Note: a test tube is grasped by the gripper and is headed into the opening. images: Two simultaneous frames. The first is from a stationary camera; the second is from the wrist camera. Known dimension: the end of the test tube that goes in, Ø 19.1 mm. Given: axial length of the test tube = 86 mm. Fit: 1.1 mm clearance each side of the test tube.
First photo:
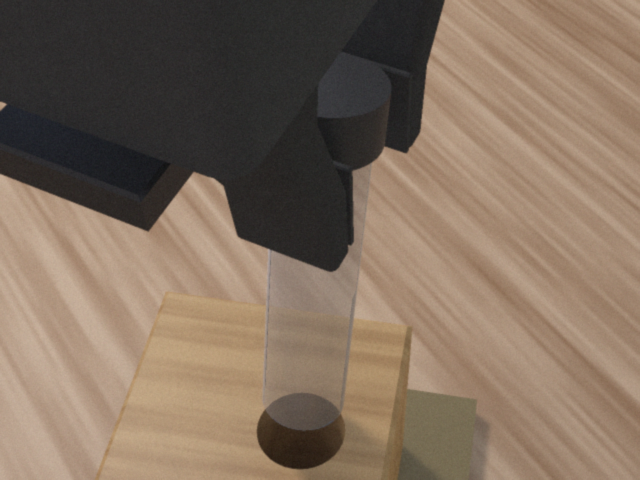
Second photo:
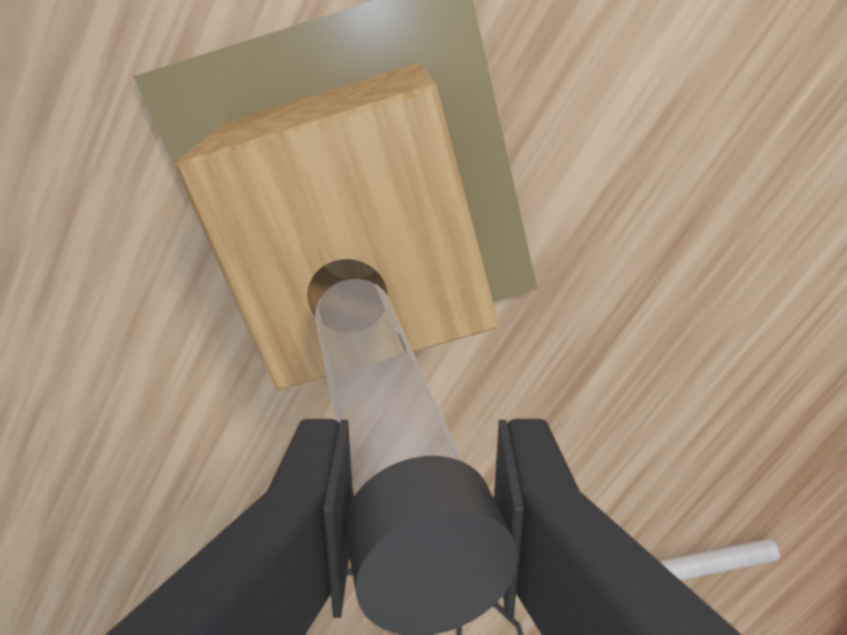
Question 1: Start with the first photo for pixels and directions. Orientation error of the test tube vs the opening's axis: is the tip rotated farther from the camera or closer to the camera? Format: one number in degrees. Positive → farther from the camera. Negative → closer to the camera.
-8
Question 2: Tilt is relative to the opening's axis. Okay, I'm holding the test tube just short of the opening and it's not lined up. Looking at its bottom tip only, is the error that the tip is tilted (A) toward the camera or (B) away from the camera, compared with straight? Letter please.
A
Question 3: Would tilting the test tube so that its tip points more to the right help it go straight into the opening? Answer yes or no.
yes
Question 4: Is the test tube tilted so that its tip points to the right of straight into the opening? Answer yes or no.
no
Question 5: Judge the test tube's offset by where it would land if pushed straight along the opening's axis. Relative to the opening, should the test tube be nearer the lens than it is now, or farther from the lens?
Nearer
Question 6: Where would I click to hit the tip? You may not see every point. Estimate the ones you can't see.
[303, 401]
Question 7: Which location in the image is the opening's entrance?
[300, 429]
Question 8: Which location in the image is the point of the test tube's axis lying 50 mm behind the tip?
[316, 236]
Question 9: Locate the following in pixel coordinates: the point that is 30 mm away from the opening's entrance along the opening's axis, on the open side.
[296, 356]
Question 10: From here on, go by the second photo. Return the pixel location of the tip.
[353, 312]
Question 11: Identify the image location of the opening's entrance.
[347, 296]
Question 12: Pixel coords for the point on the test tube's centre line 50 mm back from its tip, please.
[390, 426]
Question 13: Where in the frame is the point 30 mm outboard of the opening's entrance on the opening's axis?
[343, 350]
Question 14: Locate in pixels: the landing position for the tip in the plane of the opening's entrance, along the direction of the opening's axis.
[354, 296]
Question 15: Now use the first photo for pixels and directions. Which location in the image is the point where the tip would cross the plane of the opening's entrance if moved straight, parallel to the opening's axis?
[304, 424]
